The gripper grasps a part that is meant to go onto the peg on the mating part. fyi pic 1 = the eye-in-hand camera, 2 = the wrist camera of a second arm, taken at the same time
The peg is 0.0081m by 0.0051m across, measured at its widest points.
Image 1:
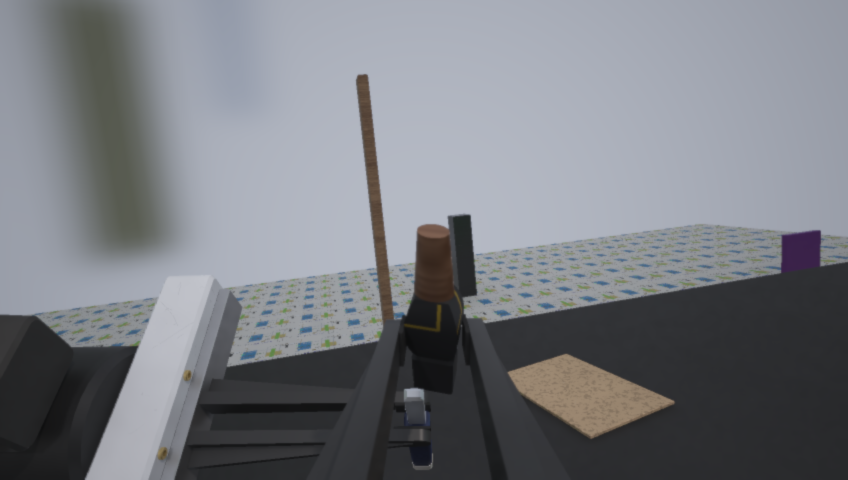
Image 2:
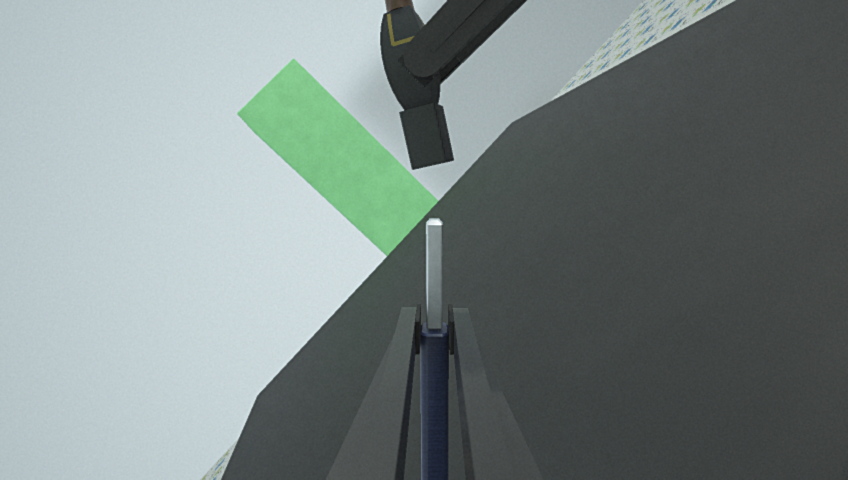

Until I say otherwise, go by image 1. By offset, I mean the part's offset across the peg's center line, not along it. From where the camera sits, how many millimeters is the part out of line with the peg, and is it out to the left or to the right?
9 mm, to the right
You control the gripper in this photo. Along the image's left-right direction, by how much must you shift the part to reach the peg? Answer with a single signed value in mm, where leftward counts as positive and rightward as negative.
+9 mm
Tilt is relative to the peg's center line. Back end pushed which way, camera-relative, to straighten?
Toward the camera.
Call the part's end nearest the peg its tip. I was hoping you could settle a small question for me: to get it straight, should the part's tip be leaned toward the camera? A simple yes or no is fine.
No
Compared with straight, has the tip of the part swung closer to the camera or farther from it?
closer
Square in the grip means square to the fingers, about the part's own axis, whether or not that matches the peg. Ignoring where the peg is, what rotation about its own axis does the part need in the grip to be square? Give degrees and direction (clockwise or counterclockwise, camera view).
13° counterclockwise
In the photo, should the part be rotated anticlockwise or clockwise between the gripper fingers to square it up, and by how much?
It should be rotated 13° anticlockwise between the fingers.
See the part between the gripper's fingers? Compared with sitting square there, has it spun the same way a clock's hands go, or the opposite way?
It has spun the same way as a clock's hands, by 13°.
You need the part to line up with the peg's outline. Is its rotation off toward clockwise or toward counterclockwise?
It's off toward clockwise.
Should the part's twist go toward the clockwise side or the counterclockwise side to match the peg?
counterclockwise
